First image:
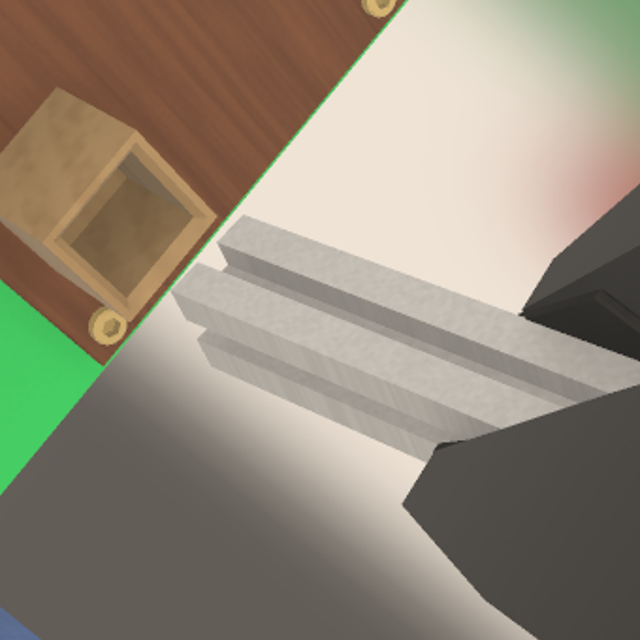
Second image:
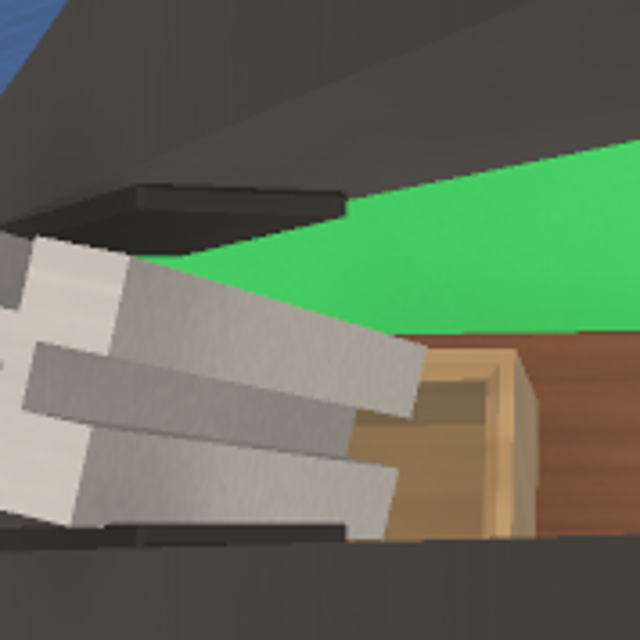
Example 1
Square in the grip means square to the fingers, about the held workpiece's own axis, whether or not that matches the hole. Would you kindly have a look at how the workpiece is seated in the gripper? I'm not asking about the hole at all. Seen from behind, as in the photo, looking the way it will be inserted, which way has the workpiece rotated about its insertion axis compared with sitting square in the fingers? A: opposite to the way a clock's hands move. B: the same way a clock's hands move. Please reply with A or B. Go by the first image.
B

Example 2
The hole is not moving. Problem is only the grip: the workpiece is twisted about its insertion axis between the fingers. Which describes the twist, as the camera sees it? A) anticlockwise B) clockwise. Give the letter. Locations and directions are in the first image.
B

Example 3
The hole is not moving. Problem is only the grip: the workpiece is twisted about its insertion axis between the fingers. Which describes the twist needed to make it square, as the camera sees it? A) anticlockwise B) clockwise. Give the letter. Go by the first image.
A

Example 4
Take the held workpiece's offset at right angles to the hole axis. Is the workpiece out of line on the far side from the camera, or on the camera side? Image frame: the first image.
On the far side from the camera, 3 mm.

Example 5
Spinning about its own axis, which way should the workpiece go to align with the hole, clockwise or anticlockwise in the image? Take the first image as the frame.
It should go anticlockwise.

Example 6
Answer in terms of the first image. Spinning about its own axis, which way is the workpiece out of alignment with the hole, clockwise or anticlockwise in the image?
It's out clockwise.

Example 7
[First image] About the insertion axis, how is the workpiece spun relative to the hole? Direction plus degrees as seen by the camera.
CW 13°

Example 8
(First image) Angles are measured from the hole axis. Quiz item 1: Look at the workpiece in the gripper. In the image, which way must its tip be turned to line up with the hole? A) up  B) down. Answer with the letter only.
A

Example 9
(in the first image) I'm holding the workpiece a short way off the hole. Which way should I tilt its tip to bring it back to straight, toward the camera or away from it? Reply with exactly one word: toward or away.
away

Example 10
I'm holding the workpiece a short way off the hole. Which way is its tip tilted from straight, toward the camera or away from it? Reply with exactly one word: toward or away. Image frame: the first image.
toward

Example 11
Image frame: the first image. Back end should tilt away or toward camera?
toward
